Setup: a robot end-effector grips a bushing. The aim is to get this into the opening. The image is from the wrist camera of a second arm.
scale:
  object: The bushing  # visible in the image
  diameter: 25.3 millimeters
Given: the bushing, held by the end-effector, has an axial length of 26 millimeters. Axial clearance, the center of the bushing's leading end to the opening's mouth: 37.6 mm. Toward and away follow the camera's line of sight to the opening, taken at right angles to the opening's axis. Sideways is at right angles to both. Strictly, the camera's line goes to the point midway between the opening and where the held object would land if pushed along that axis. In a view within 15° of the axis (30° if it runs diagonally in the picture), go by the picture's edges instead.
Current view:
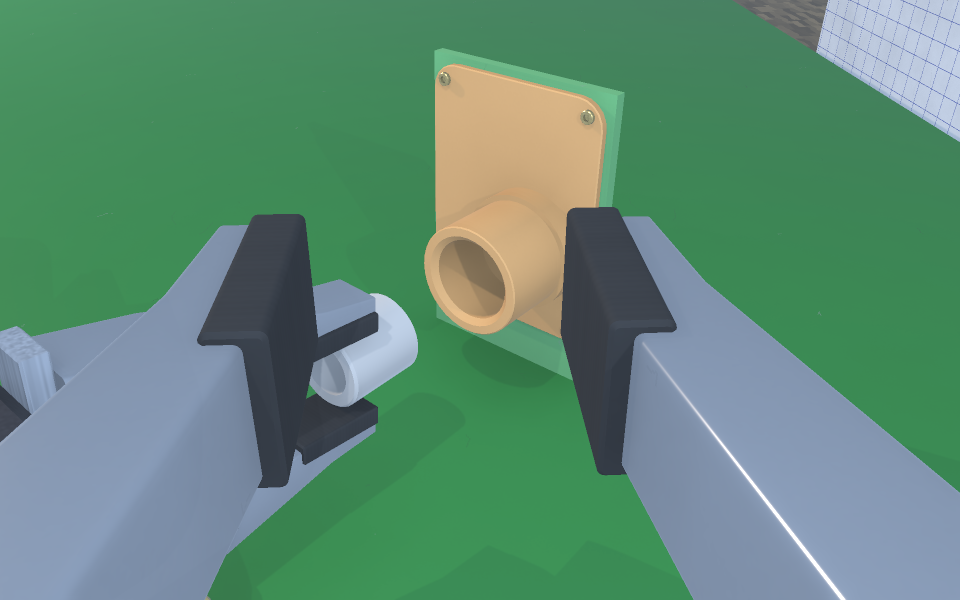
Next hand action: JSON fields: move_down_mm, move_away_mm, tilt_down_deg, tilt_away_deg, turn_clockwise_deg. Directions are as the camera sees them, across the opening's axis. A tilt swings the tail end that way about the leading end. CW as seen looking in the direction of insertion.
{"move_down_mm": -0.1, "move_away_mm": -1.3, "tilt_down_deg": 0, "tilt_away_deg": 0, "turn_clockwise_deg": 0}

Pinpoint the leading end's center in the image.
(387, 331)

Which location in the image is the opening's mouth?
(467, 282)

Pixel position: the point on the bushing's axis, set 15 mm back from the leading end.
(351, 352)

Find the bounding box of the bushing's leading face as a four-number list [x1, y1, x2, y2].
[358, 293, 417, 368]

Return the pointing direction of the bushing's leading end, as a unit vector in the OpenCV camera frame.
[0.62, -0.40, 0.67]

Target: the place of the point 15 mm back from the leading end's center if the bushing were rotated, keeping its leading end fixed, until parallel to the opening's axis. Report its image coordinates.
(351, 352)

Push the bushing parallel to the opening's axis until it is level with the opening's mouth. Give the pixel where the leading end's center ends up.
(465, 283)
